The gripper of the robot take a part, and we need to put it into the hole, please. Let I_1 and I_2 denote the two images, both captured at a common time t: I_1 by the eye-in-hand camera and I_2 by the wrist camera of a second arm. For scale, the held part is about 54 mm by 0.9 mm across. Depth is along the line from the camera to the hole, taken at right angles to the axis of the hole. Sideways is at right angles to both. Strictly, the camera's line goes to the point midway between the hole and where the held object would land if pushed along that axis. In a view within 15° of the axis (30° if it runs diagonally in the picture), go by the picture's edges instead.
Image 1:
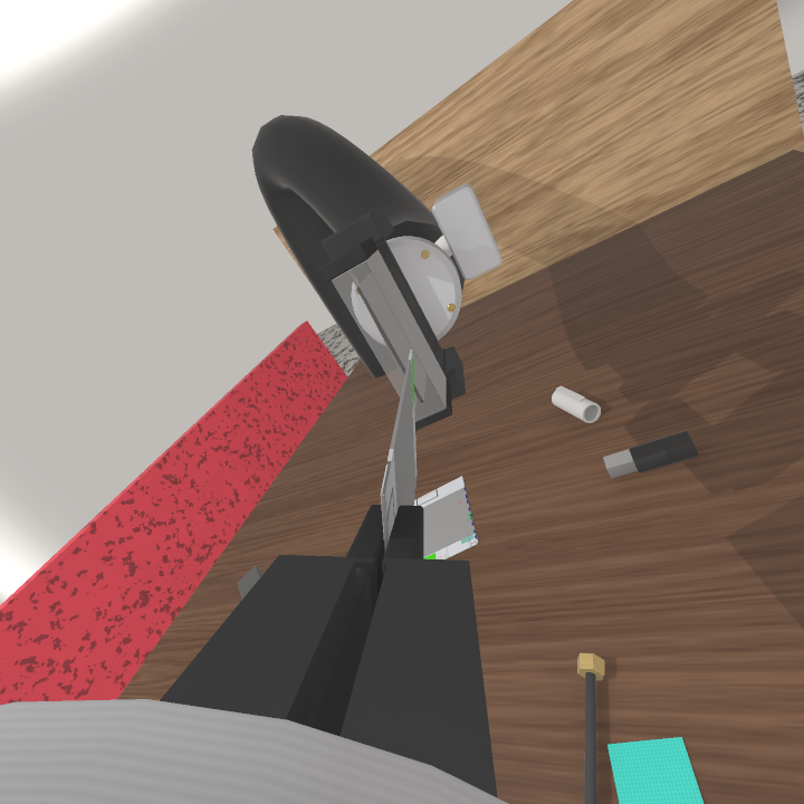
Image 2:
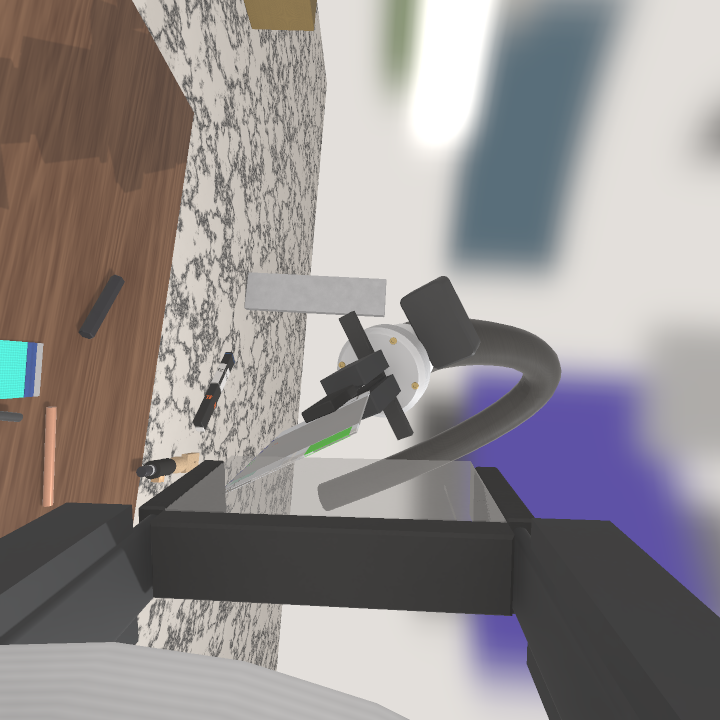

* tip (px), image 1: [413, 415]
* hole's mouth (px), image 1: [391, 348]
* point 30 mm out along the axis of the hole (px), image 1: [382, 376]
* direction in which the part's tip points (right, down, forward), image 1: [0.08, -0.43, 0.90]
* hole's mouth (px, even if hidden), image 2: [348, 484]
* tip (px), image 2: [284, 465]
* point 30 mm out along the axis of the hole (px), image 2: [357, 452]
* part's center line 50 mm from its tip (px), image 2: [312, 428]
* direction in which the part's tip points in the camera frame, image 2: [-0.08, 0.08, -0.99]
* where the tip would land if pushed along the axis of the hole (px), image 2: [268, 485]
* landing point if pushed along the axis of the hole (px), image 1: [416, 396]
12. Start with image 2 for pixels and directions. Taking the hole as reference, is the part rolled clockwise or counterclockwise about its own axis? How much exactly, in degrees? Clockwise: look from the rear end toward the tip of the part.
clockwise, 26 degrees
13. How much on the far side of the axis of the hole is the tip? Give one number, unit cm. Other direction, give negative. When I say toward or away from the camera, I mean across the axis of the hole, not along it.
1.18
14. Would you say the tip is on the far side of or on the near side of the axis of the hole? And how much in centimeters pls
far side, 1.18 cm
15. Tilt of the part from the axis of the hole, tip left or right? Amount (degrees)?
0 degrees
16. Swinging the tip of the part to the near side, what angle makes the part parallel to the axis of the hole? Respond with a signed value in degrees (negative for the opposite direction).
0
